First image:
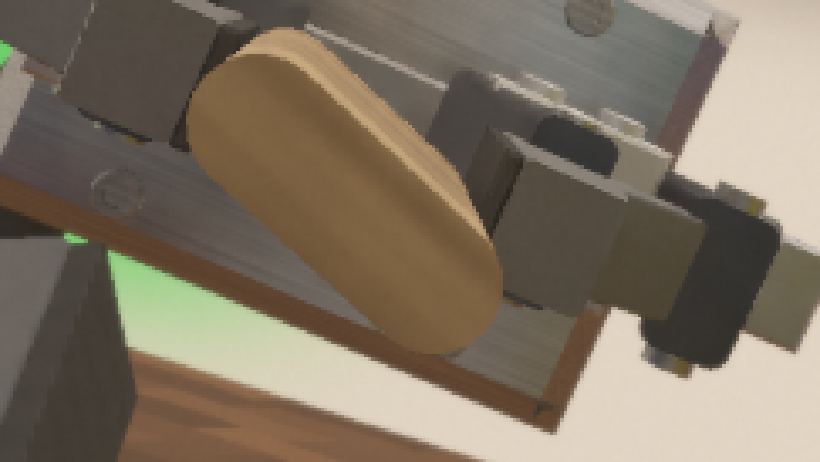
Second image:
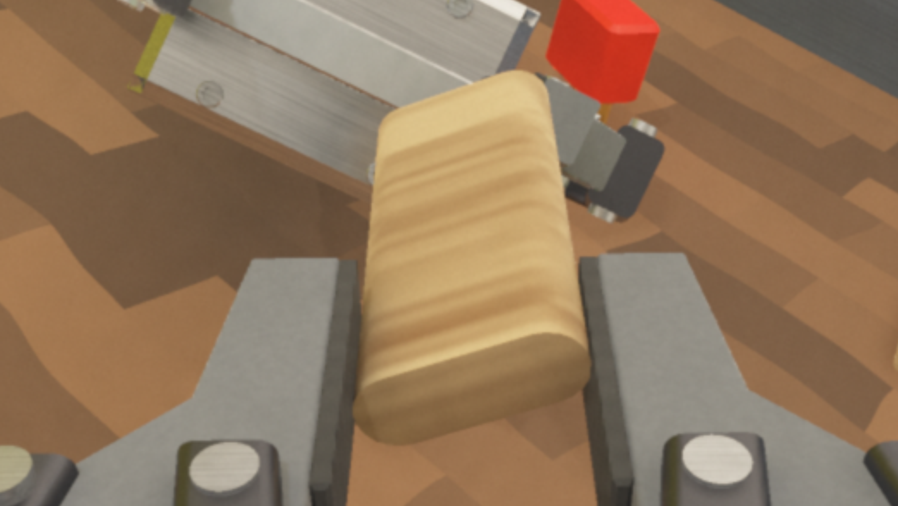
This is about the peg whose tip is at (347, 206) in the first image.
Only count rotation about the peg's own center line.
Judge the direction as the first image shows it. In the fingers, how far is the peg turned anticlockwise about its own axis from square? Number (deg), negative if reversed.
-19.5
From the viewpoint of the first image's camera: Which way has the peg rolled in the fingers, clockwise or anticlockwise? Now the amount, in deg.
clockwise, 19.5 degrees
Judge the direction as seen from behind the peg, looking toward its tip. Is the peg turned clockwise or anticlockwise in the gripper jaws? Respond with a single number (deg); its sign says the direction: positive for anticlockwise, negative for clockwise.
19.5
